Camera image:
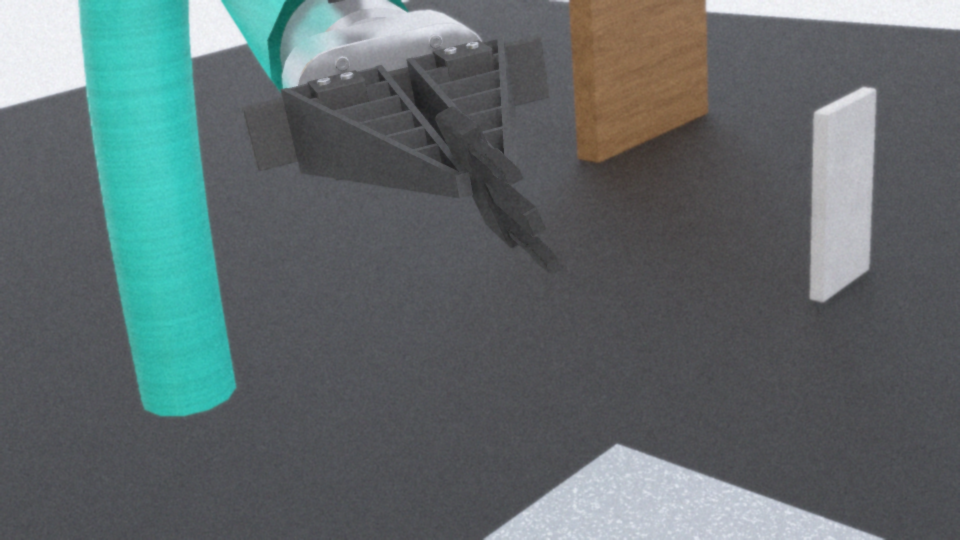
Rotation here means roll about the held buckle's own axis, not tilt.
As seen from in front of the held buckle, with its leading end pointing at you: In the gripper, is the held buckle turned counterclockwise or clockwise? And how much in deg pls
15° counterclockwise

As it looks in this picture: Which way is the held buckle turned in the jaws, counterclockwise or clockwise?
counterclockwise

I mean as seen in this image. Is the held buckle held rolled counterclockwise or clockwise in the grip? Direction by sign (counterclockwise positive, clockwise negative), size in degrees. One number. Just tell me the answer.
15

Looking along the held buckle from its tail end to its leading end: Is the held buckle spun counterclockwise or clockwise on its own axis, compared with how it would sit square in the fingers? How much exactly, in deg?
15° clockwise
